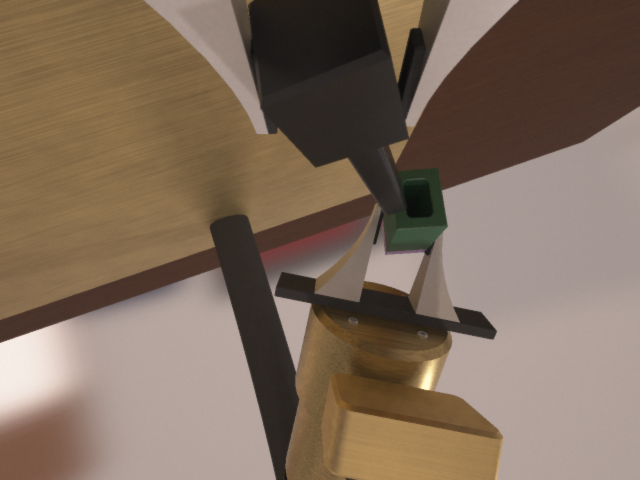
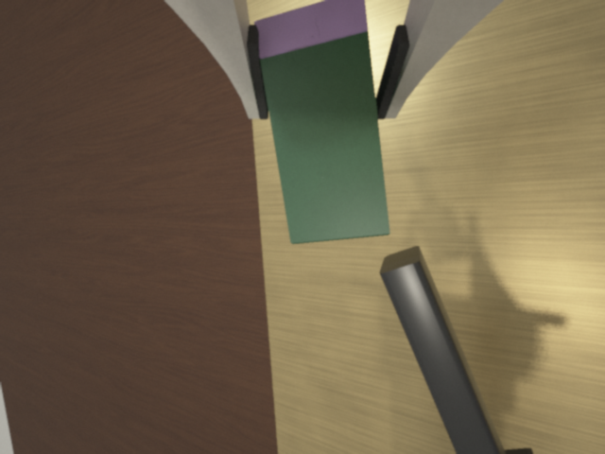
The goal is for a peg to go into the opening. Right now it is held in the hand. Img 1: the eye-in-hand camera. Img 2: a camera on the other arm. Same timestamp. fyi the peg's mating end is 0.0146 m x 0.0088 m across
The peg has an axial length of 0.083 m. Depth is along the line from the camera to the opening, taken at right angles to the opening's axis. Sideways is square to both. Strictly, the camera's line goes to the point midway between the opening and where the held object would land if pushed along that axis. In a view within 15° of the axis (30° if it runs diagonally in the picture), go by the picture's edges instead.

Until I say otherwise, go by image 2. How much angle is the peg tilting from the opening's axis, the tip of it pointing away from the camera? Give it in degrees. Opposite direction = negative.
5
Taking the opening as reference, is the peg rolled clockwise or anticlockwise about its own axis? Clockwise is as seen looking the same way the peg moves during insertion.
anticlockwise
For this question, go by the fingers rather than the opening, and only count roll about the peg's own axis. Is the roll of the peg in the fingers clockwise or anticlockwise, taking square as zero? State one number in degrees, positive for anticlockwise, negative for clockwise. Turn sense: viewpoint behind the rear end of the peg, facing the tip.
6
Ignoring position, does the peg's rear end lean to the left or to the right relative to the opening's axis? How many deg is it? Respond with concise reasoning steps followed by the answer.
Tip at (400, 258)
30 mm back along its center line: (450, 377)
If it were straight, that would be at (412, 376)
The difference has a component of 36.3 px to the right
At about 4.46 px/mm, that's 36.3 / 4.46 = 8.1 mm
Its rear end leans asin(8.1 / 30) = 16° that way, so its tip points to the left
So: right, 16°
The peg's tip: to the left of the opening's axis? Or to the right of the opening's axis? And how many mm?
right, 11.5 mm
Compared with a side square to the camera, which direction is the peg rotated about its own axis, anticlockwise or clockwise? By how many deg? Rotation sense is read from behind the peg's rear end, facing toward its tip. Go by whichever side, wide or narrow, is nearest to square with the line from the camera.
anticlockwise, 8°
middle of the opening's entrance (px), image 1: (418, 197)
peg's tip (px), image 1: (392, 195)
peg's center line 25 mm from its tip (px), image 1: (380, 170)
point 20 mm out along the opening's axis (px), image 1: (429, 174)
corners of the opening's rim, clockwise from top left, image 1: (402, 180), (428, 178), (434, 215), (407, 217)
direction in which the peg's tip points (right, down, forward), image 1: [0.35, 0.18, 0.92]
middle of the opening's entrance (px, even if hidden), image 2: (345, 226)
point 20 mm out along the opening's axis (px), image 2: (355, 305)
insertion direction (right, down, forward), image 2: [-0.15, -0.97, -0.18]
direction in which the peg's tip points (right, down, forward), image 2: [-0.40, -0.92, -0.04]
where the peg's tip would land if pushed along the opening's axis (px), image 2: (396, 222)
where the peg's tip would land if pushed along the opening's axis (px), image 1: (389, 203)
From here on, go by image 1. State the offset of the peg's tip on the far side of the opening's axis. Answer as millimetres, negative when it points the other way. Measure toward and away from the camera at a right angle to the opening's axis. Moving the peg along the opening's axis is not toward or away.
-6.6
